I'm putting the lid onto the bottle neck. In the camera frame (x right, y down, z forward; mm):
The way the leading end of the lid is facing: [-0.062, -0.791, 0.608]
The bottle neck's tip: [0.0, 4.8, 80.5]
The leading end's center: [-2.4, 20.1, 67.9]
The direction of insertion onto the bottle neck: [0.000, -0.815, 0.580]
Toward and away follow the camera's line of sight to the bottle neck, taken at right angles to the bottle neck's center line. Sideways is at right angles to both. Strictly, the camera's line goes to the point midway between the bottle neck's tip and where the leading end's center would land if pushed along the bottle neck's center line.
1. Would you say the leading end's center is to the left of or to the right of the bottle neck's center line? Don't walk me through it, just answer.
Left
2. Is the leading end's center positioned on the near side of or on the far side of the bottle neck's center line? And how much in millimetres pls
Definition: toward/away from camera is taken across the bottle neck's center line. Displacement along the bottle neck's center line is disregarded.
Near side, 1.3 mm
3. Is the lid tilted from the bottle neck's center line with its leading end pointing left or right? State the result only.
Left
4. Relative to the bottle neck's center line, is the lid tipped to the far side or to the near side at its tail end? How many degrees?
Near side, 2°
